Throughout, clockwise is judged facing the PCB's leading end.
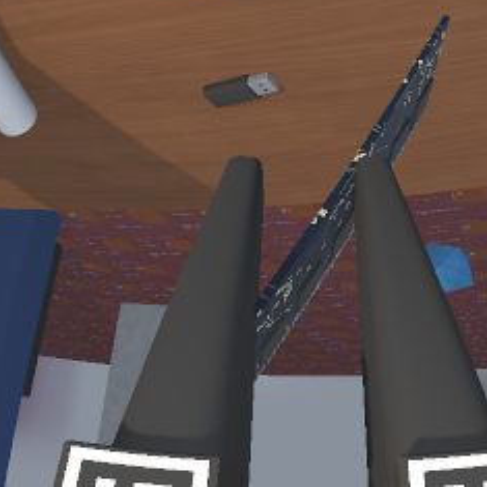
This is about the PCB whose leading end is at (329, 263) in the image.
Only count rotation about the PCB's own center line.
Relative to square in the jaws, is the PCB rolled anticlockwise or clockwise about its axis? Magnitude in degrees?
anticlockwise, 30°
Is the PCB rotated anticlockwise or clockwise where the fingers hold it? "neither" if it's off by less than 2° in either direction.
anticlockwise
